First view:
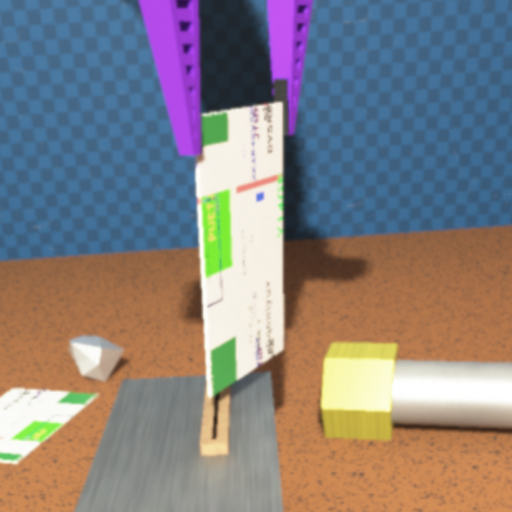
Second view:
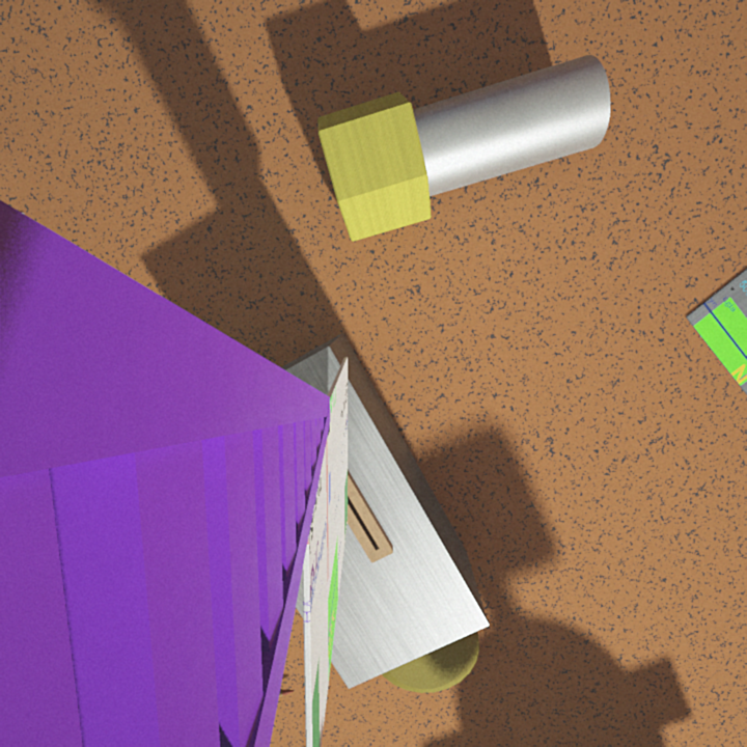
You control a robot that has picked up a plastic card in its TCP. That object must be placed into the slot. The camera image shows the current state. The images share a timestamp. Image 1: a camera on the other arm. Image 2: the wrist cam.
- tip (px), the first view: (248, 372)
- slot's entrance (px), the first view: (216, 406)
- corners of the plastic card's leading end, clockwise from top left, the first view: (210, 396), (279, 350), (281, 351), (213, 396)
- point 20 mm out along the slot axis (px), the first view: (212, 352)
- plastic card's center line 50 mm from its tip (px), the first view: (244, 229)
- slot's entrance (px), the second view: (339, 485)
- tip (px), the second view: (346, 440)
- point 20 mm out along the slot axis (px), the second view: (332, 513)
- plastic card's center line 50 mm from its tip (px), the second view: (331, 516)
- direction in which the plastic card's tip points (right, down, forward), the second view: [0.00, -0.18, 0.98]
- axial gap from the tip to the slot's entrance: 7 mm
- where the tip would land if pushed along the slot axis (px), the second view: (347, 433)
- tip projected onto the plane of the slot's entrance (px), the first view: (249, 389)

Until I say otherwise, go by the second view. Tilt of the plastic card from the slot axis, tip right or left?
left

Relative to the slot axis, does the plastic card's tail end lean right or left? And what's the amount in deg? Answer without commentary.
right, 1.6 deg

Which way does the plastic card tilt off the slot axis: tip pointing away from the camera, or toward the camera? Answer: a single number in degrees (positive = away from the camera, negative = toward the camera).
0.7

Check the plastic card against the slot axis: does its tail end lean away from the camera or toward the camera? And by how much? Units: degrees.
toward, 0.7 deg

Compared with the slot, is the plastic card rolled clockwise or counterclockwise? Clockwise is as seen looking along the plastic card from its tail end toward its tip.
clockwise

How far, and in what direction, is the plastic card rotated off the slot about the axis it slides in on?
29.6 degrees clockwise

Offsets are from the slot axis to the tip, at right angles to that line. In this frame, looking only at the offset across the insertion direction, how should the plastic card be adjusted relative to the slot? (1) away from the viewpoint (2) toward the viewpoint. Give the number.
1

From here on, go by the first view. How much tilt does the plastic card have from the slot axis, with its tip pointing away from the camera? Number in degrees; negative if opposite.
0.6

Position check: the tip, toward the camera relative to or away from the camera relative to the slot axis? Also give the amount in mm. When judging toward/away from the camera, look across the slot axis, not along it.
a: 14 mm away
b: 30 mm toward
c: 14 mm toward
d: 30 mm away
a

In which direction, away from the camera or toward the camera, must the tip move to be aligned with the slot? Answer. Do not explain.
toward
